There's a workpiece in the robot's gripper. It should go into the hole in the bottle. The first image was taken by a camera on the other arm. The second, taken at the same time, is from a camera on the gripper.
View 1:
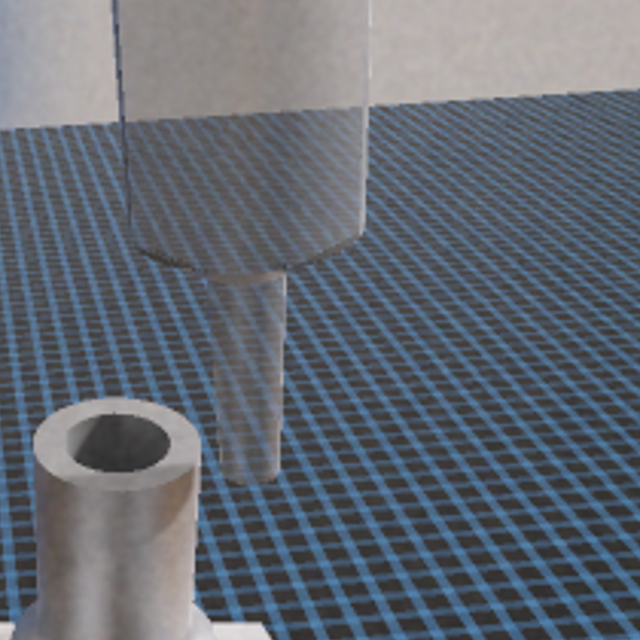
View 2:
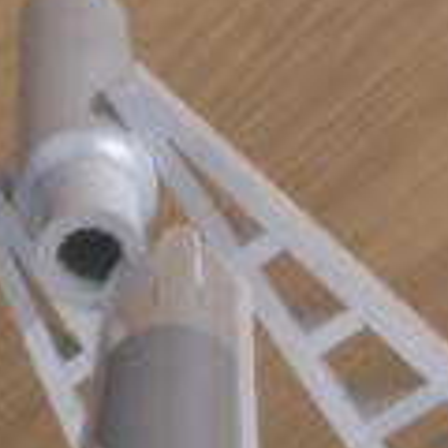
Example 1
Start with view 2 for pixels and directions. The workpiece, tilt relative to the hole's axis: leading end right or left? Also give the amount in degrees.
Right, 6 degrees

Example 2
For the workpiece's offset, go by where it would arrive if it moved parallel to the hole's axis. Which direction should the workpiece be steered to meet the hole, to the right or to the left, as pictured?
It should be steered to the left.
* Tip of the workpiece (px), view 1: [250, 469]
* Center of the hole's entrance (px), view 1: [117, 442]
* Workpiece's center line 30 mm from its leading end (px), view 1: [241, 36]
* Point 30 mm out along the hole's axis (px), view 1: [122, 27]
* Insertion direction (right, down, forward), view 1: [-0.01, 0.80, 0.60]
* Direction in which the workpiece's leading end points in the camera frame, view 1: [0.07, 0.83, 0.55]
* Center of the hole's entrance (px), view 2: [90, 260]
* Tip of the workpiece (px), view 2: [180, 241]
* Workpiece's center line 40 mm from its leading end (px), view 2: [170, 407]
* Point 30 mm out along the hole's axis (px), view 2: [99, 380]
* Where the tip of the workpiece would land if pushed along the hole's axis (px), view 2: [180, 240]
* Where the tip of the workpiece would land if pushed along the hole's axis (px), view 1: [249, 473]

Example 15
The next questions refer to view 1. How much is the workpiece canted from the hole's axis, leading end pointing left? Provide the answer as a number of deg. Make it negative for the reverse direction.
-5
